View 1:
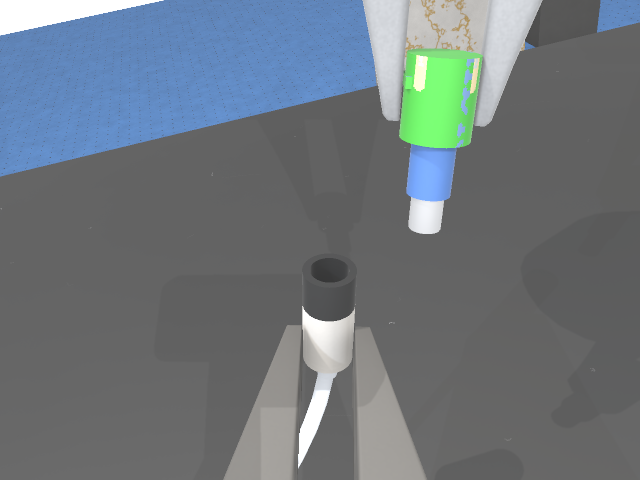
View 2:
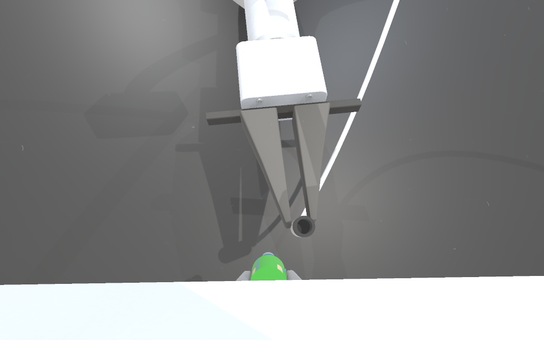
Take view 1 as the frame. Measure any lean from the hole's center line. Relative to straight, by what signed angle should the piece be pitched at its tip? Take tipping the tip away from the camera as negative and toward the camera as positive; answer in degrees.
-11°
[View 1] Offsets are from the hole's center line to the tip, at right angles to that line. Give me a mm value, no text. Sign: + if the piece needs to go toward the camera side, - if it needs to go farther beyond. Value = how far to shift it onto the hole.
17.1
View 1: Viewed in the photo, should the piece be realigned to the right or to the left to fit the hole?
Left
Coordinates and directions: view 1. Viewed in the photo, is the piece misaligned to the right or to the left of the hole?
Right
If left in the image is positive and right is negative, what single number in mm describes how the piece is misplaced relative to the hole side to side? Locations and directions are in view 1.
-20.1 mm
